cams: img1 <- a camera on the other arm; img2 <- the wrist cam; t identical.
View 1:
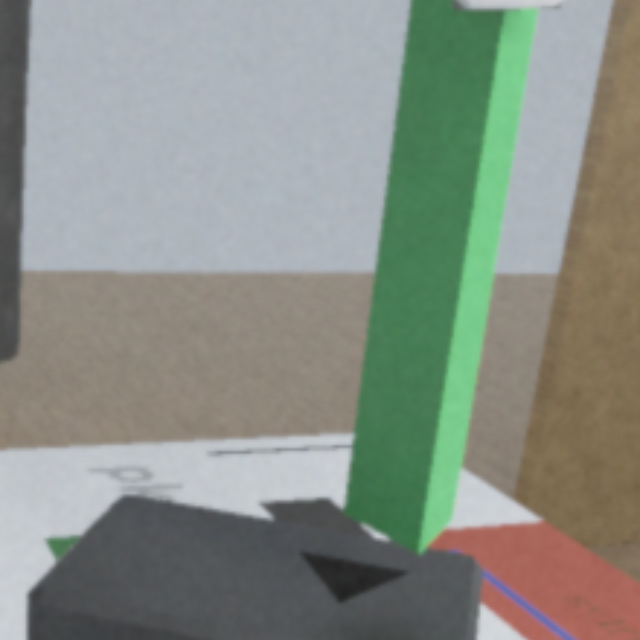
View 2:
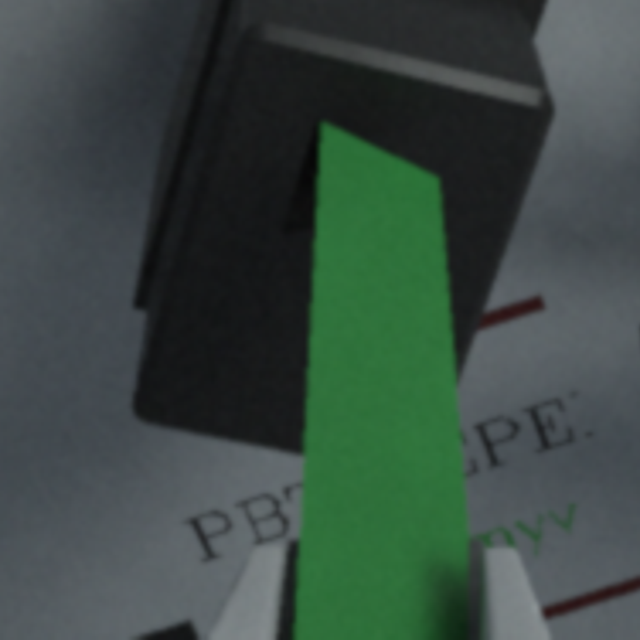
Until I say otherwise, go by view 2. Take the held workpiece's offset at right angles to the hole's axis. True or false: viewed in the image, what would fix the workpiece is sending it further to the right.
False

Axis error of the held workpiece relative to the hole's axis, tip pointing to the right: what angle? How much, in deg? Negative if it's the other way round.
2

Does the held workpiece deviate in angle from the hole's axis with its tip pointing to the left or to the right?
right

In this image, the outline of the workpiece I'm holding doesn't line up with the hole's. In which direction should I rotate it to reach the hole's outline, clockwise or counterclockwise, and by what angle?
Clockwise, 17°.

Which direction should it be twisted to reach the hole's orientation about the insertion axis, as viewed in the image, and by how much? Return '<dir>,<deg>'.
clockwise,17

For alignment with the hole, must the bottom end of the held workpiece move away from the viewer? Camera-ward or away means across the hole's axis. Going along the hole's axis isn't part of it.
yes

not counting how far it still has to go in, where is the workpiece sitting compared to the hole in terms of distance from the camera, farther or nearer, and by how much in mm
nearer, 6 mm
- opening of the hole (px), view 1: [349, 574]
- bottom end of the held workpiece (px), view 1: [404, 528]
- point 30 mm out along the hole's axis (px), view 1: [379, 366]
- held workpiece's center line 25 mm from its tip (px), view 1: [432, 346]
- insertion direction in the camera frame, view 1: [-0.07, 0.92, 0.38]
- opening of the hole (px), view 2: [335, 187]
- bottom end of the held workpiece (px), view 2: [362, 180]
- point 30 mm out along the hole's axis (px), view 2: [339, 335]
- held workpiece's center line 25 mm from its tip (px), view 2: [361, 306]
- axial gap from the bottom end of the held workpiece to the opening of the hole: 9 mm
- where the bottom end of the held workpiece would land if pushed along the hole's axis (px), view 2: [359, 143]
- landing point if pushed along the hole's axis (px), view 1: [394, 586]

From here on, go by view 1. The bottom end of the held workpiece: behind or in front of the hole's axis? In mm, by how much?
in front, 2 mm

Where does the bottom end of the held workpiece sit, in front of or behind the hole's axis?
in front
